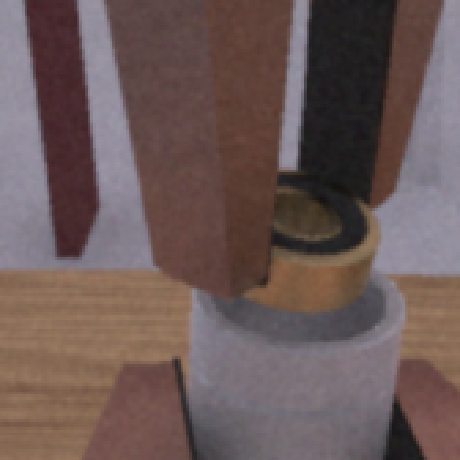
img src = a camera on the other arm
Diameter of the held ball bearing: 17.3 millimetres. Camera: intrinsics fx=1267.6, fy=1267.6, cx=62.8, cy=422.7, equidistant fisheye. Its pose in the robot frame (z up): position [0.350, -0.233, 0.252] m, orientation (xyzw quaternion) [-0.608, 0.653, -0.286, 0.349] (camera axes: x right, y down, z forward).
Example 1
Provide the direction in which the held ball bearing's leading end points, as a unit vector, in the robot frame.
[0.10, 0.22, -0.97]
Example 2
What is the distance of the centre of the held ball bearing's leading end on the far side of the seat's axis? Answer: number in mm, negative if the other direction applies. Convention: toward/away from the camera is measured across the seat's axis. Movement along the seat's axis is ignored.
0
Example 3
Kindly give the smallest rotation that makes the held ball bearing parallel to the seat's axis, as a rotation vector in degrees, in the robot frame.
[-8, 6, 1]
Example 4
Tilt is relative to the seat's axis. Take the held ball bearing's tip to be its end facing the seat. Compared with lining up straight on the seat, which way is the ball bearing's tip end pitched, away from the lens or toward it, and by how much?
Away from the lens, 4.5°
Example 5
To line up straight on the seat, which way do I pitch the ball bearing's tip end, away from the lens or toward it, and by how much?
Toward the lens, 4.5°
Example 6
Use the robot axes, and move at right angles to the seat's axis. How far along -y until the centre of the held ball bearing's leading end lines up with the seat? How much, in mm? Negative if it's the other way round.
2
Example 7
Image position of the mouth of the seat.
(299, 294)
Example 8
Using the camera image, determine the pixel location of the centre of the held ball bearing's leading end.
(283, 259)
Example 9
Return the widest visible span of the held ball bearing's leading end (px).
172 px
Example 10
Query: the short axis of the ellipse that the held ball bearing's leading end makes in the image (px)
92 px
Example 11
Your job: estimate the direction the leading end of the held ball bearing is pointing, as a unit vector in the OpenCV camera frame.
[-0.12, 0.74, 0.66]
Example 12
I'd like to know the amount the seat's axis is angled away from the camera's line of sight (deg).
60.4°
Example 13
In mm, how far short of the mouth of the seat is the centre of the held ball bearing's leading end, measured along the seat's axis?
4 mm
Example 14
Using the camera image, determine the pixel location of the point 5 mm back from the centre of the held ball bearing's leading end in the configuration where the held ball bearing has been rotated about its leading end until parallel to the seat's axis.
(286, 215)
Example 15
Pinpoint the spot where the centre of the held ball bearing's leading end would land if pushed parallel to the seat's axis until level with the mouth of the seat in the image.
(280, 294)
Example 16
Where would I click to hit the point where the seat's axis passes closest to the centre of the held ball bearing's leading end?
(302, 259)
